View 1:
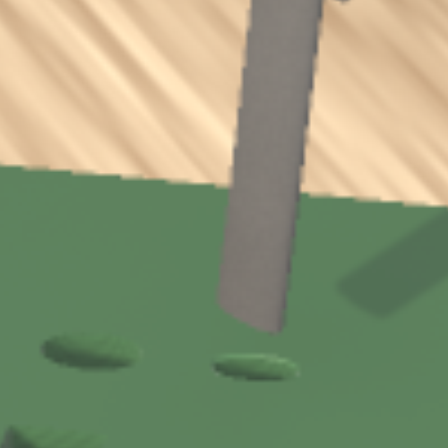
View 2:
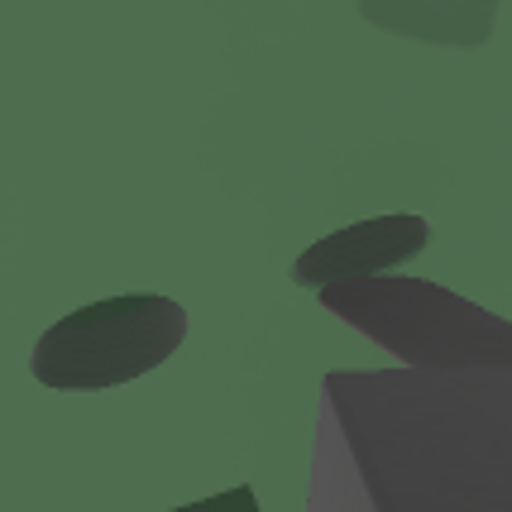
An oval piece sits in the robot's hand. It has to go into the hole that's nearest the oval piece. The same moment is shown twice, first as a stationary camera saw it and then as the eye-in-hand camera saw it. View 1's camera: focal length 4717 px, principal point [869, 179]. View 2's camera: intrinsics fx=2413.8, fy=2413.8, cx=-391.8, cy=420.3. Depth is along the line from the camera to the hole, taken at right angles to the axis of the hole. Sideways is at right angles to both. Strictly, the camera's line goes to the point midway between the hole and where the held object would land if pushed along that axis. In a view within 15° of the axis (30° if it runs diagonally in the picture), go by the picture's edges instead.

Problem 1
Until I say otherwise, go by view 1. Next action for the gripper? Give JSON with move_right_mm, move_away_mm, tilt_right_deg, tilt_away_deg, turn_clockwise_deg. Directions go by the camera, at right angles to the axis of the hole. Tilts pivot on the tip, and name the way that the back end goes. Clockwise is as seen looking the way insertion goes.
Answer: {"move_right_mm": 0.1, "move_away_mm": 1.3, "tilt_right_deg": -10, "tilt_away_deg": -2, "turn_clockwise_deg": -24}
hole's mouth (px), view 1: [255, 367]
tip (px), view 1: [249, 316]
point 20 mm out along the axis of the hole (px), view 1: [240, 214]
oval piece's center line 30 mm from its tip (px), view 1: [278, 70]
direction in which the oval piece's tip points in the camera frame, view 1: [-0.17, 0.82, 0.54]
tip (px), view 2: [385, 298]
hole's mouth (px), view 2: [361, 250]
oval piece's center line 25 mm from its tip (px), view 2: [486, 360]
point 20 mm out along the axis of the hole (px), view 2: [391, 336]
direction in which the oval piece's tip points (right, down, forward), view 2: [0.10, -0.18, 0.98]
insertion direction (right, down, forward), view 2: [0.20, -0.31, 0.93]
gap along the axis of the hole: 7.9 mm
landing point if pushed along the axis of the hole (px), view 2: [373, 266]
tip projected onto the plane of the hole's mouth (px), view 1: [255, 375]

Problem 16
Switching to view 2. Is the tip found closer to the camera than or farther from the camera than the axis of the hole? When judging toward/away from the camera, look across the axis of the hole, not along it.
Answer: farther

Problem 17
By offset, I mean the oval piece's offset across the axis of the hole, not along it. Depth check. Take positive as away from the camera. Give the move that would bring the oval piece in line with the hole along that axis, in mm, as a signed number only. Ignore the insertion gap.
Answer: -1.3

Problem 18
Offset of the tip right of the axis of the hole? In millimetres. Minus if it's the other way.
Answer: 0.4
